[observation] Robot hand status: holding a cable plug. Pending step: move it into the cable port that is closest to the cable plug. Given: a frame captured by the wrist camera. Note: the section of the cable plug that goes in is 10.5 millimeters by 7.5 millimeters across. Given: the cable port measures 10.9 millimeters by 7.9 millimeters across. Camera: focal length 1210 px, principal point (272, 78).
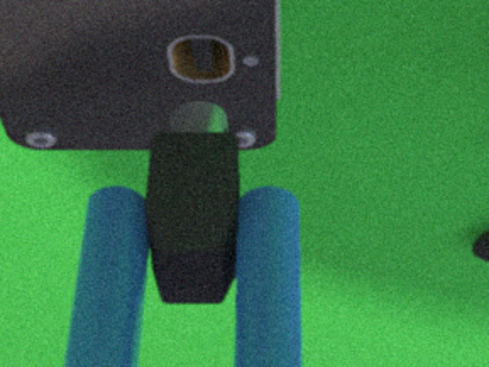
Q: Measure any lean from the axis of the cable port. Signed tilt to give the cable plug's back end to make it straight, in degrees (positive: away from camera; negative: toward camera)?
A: +14°
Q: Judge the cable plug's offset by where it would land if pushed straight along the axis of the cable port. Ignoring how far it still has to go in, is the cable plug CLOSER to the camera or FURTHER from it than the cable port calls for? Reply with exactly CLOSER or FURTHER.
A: FURTHER
